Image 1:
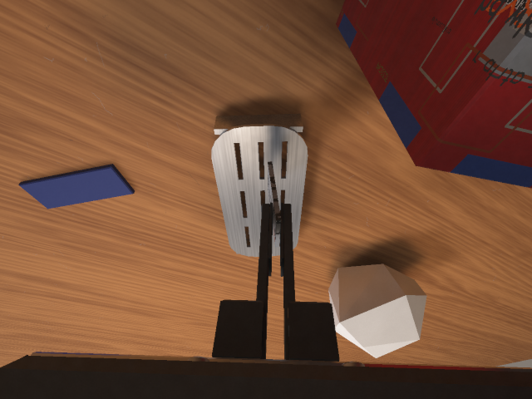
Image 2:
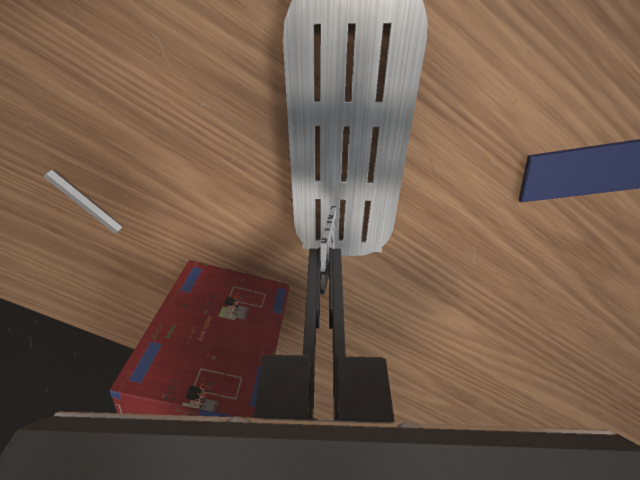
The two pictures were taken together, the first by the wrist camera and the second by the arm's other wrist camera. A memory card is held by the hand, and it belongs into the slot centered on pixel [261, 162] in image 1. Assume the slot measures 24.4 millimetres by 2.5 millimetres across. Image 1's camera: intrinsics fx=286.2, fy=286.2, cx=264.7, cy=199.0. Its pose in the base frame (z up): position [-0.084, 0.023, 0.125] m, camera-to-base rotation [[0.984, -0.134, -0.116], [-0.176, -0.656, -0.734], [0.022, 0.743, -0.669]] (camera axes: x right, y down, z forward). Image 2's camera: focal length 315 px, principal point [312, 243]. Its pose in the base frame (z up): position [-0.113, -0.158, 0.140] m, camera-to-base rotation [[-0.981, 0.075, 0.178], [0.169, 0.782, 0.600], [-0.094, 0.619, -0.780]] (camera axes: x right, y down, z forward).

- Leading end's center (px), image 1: [269, 177]
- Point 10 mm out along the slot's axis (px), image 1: [261, 175]
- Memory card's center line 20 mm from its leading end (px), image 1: [274, 211]
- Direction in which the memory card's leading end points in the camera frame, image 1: [-0.10, -0.81, 0.58]
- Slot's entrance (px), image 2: [341, 221]
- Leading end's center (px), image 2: [333, 229]
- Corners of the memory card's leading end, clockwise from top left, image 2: [331, 205], [336, 205], [334, 251], [329, 250]
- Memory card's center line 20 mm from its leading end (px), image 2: [327, 252]
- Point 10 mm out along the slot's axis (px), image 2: [341, 234]
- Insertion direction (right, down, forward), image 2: [0.09, -0.62, 0.78]
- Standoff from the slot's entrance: 9.5 mm
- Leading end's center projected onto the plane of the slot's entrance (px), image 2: [333, 217]
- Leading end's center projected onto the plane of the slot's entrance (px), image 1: [269, 165]
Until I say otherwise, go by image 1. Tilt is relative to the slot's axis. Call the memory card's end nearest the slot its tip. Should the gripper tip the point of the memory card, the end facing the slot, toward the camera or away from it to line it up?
Away from it
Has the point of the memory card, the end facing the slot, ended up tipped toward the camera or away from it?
Toward the camera
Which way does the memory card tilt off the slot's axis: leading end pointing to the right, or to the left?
Left
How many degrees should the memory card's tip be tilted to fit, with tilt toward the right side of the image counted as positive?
4.4°
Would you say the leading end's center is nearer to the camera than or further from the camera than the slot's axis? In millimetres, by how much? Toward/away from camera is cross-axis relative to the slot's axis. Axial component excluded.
2.3 mm further
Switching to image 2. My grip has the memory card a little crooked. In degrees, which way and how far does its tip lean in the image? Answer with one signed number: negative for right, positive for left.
-4.5°
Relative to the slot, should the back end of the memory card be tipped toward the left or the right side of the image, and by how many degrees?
Toward the right side, 4.5 degrees
